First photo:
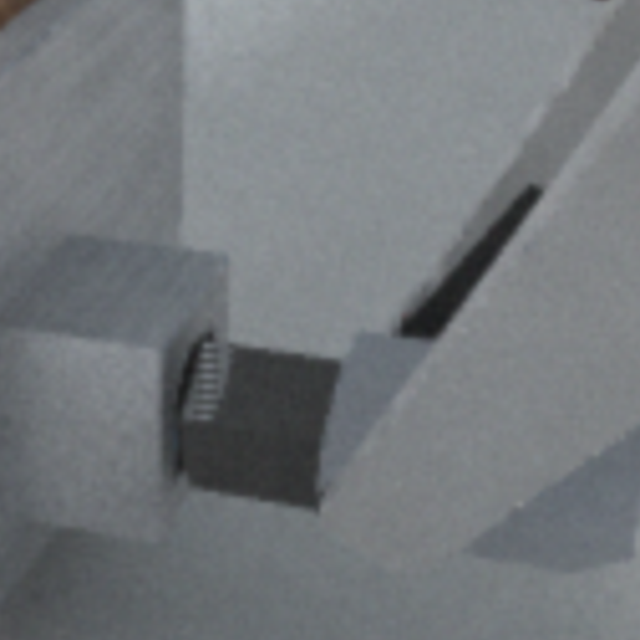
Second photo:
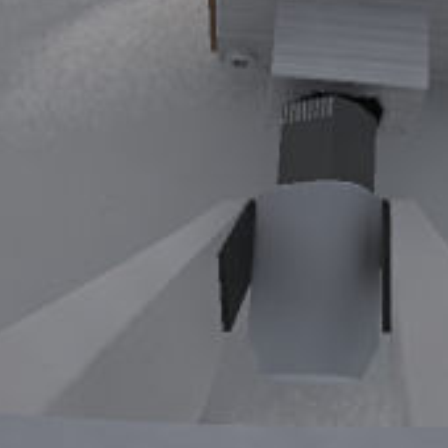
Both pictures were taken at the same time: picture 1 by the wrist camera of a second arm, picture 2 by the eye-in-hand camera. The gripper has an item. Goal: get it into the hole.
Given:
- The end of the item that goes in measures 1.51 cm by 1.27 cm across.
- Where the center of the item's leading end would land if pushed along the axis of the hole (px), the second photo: (325, 106)
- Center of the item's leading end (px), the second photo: (325, 112)
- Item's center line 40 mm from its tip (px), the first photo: (559, 465)
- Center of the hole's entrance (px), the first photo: (196, 396)
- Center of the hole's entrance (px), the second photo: (342, 109)
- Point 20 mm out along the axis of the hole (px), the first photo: (367, 424)
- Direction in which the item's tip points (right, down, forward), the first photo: [-0.89, -0.14, 0.43]
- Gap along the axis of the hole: 1.1 mm
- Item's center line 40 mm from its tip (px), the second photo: (313, 328)
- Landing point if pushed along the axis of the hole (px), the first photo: (188, 404)
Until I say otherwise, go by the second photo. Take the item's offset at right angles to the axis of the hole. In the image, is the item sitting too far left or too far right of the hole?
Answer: Left
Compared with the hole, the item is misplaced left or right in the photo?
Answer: Left
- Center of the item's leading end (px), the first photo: (197, 405)
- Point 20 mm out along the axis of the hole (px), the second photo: (337, 212)
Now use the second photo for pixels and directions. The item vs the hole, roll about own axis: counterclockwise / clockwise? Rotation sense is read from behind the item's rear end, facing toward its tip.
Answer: Counterclockwise
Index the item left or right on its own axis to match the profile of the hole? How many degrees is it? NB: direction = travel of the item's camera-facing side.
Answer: Right, 34°
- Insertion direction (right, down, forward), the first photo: [-0.89, -0.14, 0.43]
